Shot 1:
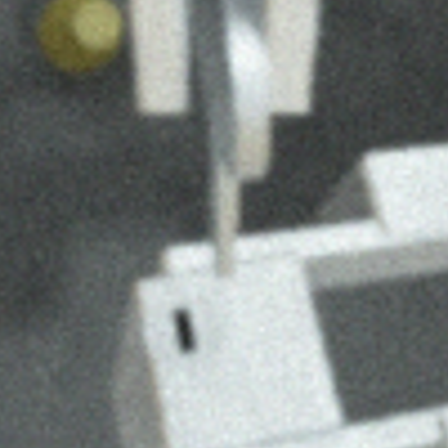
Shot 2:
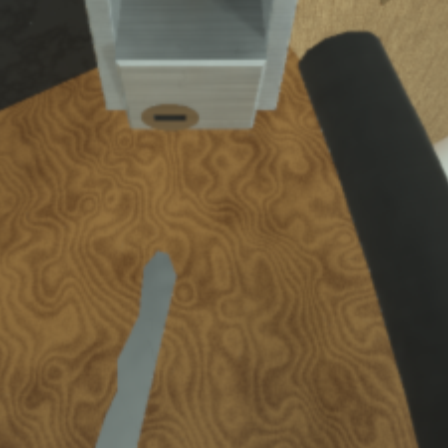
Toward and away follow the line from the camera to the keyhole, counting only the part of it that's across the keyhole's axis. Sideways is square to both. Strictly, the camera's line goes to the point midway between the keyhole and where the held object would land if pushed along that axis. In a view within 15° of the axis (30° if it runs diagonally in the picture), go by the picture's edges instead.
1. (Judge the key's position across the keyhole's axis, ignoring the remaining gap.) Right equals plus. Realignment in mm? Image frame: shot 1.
-2 mm
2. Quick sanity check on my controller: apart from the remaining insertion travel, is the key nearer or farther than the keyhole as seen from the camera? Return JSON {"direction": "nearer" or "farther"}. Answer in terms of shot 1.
{"direction": "farther"}
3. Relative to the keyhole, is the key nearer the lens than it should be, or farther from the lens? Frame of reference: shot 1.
Farther
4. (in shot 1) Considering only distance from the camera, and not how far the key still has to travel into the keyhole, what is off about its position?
It is too far from the camera
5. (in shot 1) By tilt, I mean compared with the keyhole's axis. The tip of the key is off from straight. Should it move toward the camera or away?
away
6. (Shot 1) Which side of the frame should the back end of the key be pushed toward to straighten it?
Right
